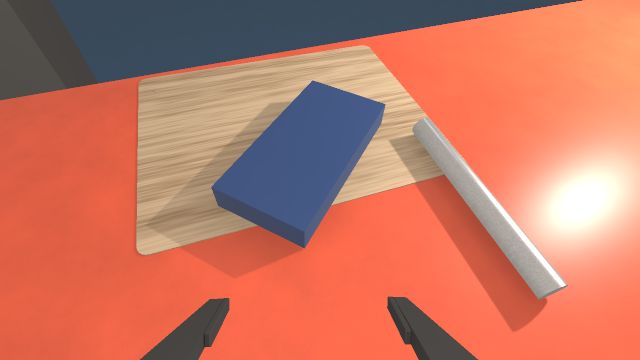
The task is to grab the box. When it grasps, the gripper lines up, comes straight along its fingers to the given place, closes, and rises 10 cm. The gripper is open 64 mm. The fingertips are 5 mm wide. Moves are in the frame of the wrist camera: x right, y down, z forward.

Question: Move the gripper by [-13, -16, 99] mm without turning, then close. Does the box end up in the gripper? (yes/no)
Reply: no
